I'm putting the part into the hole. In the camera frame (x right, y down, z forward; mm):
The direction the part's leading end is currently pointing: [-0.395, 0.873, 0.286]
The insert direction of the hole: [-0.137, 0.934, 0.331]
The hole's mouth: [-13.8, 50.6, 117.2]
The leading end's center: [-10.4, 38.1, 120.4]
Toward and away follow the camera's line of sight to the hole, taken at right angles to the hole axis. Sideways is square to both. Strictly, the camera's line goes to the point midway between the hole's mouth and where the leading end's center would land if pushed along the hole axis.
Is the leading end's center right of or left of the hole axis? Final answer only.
right

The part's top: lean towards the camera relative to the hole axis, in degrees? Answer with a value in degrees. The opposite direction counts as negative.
-1

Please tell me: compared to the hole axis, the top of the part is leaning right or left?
right

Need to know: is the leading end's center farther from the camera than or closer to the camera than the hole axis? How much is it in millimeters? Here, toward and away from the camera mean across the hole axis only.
farther, 7 mm
